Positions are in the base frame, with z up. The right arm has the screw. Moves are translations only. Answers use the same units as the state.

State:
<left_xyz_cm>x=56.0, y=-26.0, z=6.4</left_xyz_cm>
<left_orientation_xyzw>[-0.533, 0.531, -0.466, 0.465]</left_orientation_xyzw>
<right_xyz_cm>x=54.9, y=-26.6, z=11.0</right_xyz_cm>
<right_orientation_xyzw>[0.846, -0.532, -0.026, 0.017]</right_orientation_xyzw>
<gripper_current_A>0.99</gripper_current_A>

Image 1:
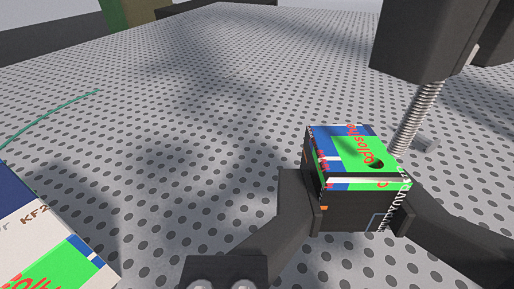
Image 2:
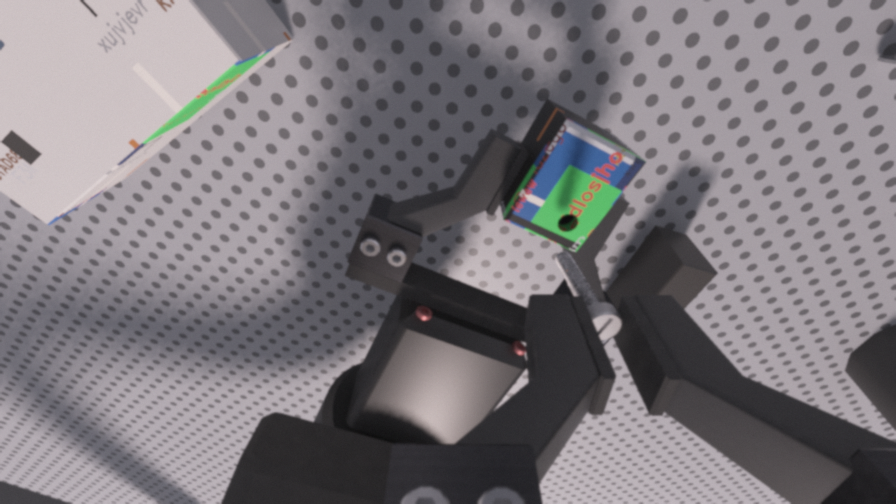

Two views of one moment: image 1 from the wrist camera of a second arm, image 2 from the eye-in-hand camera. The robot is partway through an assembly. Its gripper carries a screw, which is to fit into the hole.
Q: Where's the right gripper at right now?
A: x=54.9, y=-26.6, z=11.0

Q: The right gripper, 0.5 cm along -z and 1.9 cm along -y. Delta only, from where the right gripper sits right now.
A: x=0.0, y=-1.9, z=-0.5
